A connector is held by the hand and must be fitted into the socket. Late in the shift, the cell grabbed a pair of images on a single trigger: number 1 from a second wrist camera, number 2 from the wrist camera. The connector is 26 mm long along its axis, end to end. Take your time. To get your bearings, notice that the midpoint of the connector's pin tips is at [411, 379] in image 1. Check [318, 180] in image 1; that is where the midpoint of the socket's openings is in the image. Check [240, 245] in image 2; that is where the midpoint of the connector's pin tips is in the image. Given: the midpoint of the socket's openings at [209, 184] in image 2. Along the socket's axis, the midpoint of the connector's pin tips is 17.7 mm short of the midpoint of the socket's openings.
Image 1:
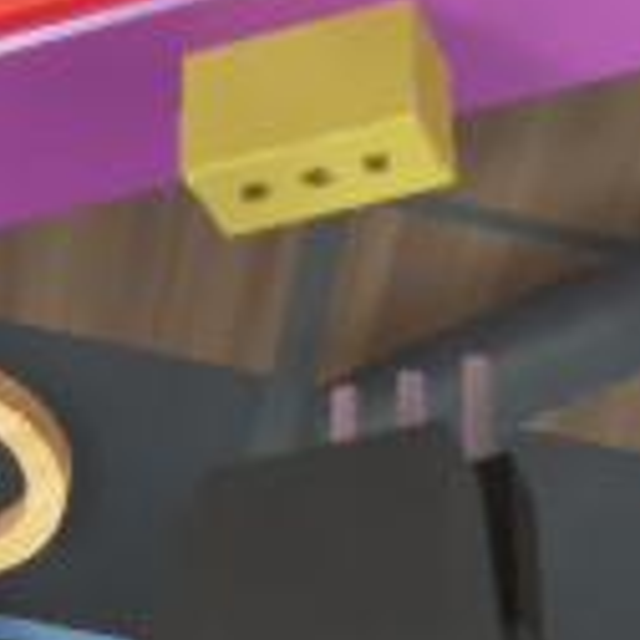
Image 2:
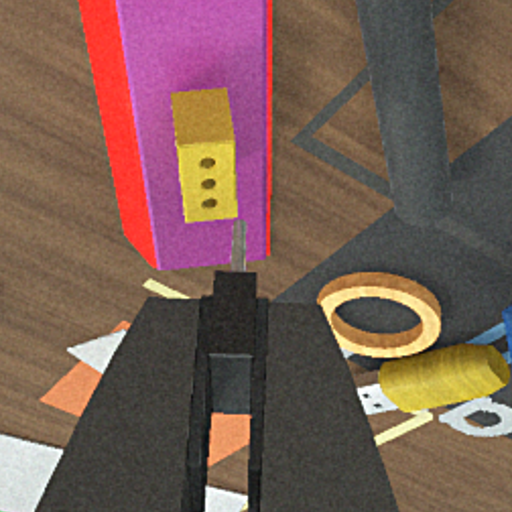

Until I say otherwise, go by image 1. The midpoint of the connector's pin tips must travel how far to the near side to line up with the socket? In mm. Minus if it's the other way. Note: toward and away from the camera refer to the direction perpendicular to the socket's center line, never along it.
1
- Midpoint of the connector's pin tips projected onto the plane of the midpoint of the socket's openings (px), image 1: [402, 185]
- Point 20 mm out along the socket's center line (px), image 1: [322, 401]
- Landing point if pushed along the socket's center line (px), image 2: [226, 159]
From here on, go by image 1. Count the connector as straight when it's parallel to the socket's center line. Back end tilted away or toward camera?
toward
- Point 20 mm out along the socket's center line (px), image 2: [222, 281]
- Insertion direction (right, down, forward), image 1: [-0.03, -0.81, 0.59]
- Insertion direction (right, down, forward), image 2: [-0.15, -0.86, 0.49]
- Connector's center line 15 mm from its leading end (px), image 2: [235, 325]
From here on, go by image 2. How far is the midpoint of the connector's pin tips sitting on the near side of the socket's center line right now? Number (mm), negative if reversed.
6
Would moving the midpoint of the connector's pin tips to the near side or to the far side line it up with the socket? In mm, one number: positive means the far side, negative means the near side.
6
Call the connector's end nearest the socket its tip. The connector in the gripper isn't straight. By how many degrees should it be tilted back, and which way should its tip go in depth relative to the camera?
2°, tip toward the camera
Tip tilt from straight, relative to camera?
2° away from the camera.
